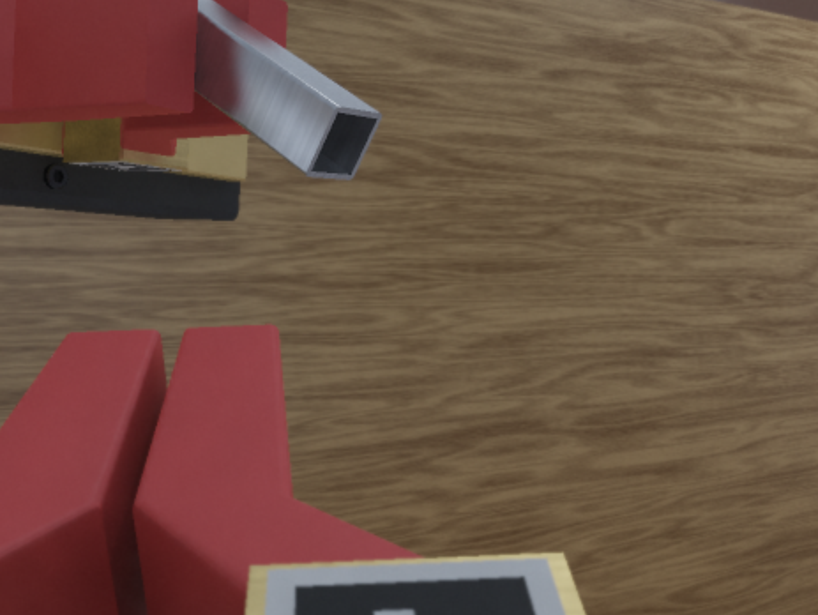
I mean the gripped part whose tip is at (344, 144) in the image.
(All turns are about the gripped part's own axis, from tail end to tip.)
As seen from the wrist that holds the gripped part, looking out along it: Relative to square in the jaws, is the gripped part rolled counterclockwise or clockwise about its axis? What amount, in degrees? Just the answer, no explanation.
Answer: Clockwise, 3 degrees
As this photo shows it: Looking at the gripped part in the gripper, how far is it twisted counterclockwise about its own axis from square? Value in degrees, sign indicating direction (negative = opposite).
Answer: 3
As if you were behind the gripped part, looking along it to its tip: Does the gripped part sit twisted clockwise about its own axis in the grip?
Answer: Yes
